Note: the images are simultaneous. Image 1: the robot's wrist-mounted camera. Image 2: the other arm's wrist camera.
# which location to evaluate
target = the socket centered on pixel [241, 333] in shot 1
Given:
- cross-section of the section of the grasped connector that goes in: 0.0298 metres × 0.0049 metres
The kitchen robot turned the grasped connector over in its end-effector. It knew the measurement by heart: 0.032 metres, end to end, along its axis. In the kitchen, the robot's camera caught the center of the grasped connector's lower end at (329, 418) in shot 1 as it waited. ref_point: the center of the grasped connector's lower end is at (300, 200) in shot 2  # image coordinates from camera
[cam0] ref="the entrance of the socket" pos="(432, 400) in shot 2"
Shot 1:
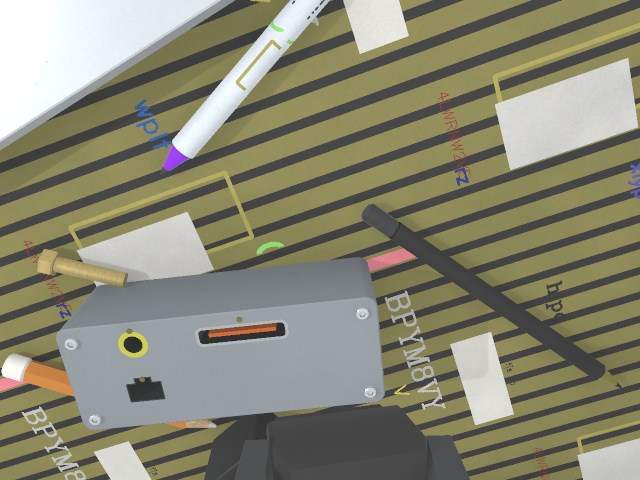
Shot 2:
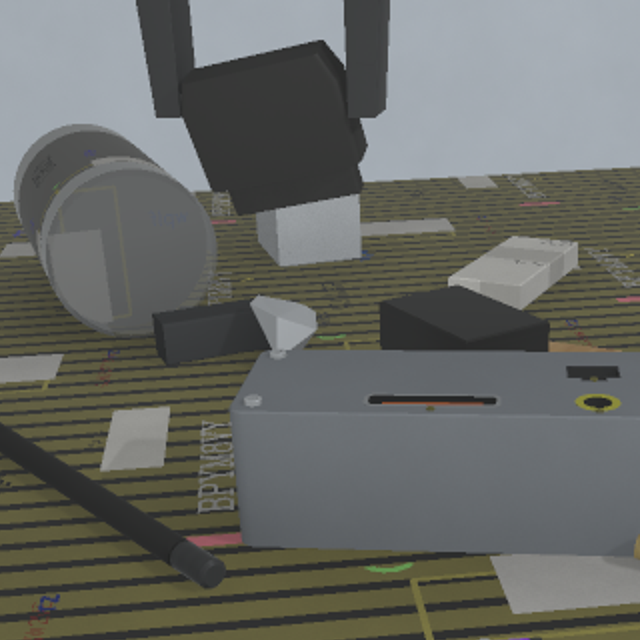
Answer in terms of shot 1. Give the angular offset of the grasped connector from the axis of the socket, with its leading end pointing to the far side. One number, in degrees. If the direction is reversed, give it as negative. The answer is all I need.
+16.6
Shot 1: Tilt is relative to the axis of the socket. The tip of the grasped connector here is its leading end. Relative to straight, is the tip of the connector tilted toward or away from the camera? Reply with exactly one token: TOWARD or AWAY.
AWAY
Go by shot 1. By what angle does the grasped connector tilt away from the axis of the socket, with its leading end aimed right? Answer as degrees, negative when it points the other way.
-9.0
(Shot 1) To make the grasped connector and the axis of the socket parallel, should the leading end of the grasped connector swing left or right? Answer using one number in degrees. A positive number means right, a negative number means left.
+9.0
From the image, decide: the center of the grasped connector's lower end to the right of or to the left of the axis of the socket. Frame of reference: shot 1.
right
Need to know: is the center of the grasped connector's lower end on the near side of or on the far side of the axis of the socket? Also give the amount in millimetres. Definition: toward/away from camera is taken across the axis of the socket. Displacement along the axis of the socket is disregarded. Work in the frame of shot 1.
4.0 mm to the near side
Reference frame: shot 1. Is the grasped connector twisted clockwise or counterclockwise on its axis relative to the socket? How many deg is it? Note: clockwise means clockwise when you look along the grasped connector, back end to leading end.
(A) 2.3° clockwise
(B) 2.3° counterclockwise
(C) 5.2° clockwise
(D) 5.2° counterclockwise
C
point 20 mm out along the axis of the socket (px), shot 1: (234, 365)
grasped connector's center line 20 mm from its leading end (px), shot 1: (347, 453)
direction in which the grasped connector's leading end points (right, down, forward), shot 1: [-0.19, -0.09, 0.98]
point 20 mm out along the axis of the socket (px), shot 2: (431, 319)
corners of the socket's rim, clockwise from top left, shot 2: (369, 395), (496, 396), (496, 405), (366, 403)
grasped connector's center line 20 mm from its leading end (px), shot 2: (271, 116)
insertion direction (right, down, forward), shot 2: [0.03, 0.90, 0.44]
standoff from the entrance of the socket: 46.7 mm
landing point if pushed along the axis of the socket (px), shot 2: (311, 394)
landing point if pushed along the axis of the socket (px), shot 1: (326, 331)
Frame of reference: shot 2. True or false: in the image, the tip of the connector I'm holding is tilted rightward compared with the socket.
True
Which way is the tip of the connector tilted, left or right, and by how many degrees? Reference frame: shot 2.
Right, 14.1 degrees
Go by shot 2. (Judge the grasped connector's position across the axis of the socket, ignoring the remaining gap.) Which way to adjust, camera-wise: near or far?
Near.
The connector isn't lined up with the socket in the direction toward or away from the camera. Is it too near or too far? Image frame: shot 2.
Too far
